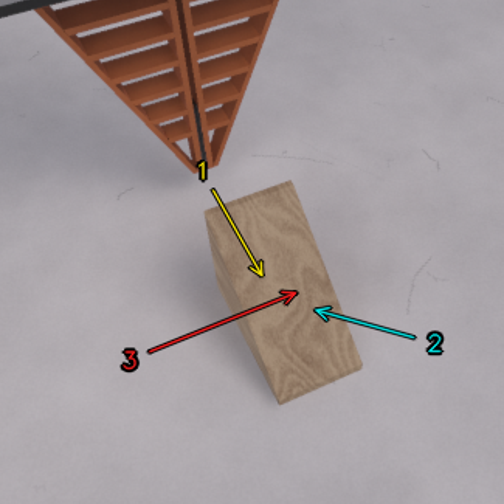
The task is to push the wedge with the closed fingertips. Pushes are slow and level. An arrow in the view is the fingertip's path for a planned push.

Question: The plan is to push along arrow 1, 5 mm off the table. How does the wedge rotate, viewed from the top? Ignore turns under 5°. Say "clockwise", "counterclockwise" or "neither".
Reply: neither
